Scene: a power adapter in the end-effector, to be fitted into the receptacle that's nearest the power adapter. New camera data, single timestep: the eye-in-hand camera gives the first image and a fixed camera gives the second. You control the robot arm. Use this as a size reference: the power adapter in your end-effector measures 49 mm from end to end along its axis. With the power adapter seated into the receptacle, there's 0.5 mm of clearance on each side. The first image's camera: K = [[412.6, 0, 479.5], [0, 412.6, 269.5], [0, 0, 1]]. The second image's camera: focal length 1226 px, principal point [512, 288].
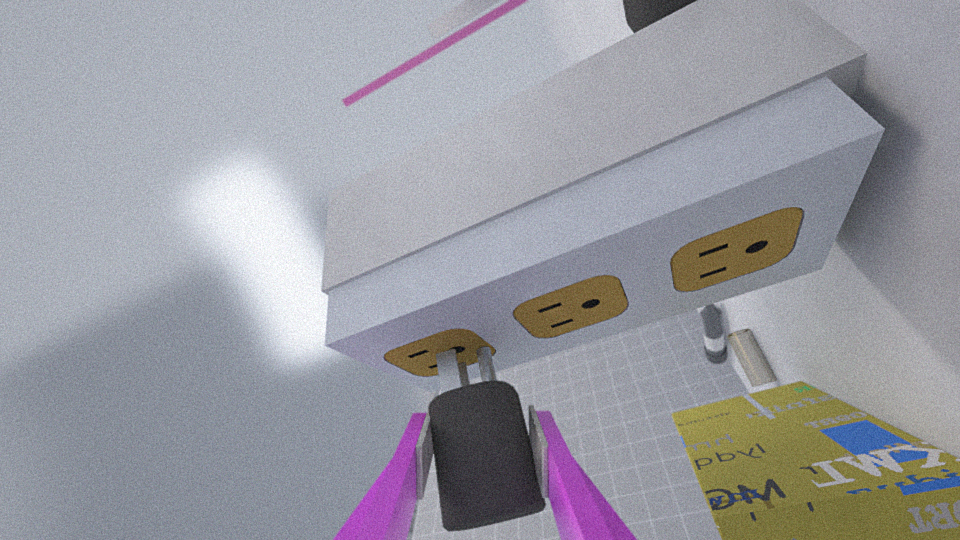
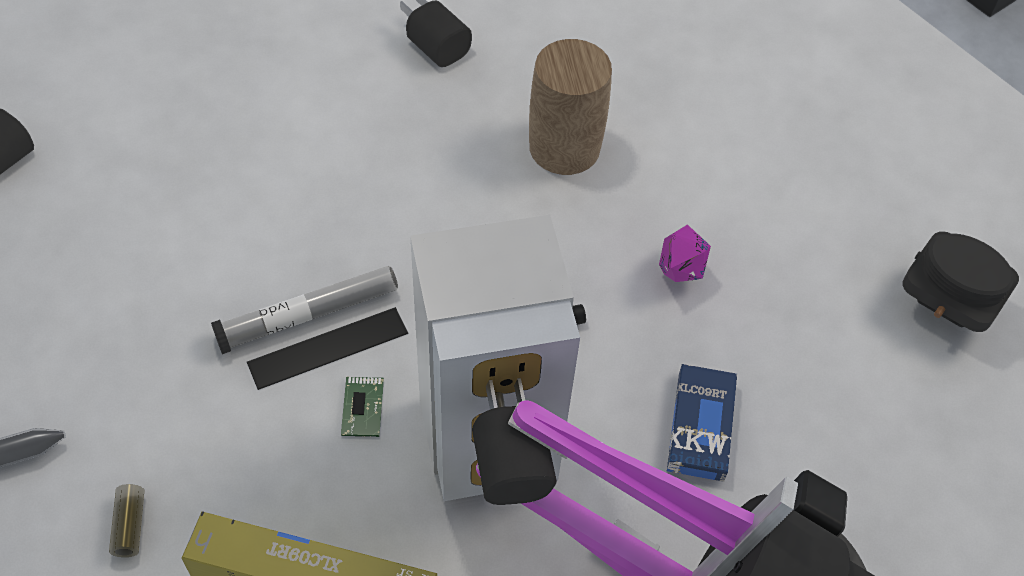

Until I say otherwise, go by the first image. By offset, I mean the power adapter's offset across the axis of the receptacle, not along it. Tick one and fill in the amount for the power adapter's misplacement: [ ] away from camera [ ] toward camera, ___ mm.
Toward camera, 1 mm
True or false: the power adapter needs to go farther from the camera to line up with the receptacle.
True
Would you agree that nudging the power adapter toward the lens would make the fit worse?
Yes
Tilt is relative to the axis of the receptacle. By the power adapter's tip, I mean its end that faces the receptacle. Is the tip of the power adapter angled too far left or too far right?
Too far left
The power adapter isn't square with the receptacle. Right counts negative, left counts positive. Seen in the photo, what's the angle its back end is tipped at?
-3°
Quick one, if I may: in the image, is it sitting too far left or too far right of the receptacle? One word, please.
right
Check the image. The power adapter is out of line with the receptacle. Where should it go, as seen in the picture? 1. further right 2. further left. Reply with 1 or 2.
2
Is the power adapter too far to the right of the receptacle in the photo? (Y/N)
Y
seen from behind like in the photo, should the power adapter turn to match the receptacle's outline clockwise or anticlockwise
anticlockwise
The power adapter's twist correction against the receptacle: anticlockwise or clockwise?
The twist correction is anticlockwise.
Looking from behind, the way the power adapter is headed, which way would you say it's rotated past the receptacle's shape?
Clockwise.
